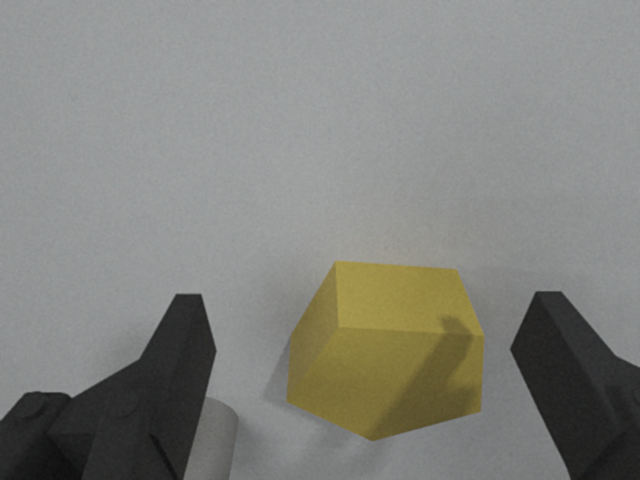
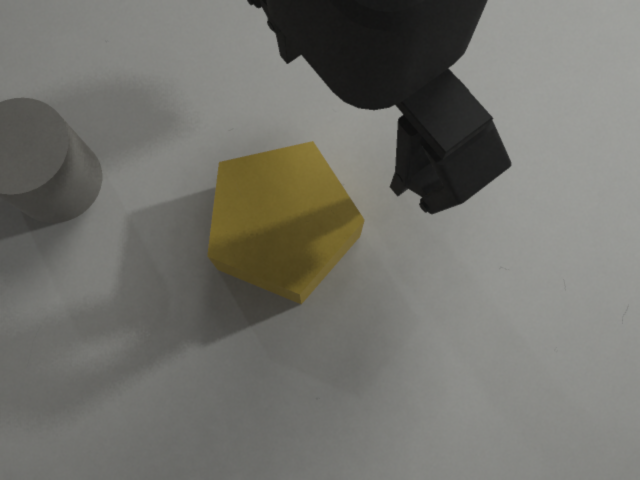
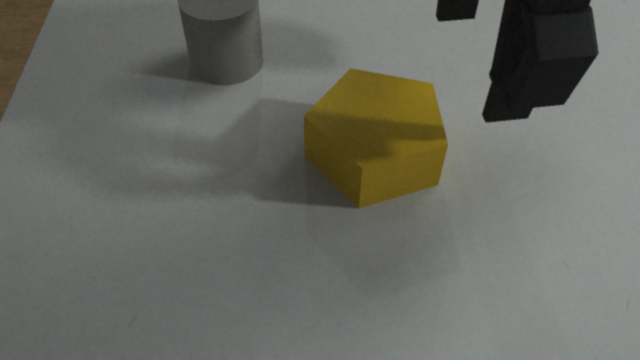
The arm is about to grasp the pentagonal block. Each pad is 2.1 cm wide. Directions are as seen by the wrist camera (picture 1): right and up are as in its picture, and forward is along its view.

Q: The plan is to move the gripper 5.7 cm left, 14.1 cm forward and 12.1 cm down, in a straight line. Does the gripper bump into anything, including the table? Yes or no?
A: Yes

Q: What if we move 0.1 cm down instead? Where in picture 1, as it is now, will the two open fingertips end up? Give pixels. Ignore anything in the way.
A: (209, 328) and (521, 326)

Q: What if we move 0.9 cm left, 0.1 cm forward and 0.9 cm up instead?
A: (175, 287) and (483, 284)

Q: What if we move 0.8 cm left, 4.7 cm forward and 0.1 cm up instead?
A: (222, 293) and (429, 291)

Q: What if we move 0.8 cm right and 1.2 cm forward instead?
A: (253, 315) and (529, 313)

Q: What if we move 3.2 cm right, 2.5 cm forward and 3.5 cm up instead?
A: (341, 190) and (586, 188)

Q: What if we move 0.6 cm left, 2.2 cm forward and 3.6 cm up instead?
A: (210, 185) and (462, 182)

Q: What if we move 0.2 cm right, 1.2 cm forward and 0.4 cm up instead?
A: (231, 299) and (505, 298)
